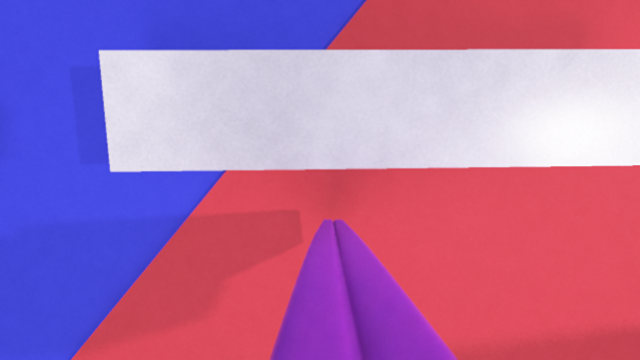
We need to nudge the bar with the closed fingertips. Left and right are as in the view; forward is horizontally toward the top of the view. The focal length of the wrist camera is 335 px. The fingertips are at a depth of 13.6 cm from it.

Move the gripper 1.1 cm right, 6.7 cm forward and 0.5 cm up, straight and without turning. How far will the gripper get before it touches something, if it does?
About 2.2 cm

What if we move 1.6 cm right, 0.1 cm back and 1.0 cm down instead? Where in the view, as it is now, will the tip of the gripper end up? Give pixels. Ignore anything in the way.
(366, 231)

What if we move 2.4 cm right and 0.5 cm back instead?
(391, 247)

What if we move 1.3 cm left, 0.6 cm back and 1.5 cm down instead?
(302, 239)
